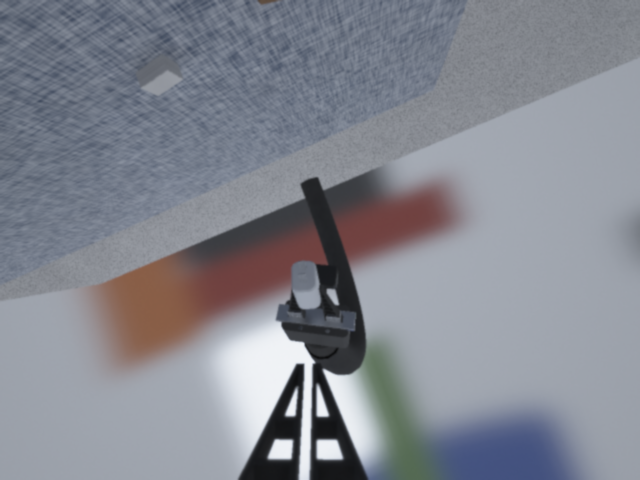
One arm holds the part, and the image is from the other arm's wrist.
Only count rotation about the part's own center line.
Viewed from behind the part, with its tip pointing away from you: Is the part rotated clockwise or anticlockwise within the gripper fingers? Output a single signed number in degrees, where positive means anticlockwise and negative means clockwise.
-11
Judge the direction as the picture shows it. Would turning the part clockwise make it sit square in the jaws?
yes
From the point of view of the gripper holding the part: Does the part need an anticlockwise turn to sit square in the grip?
yes
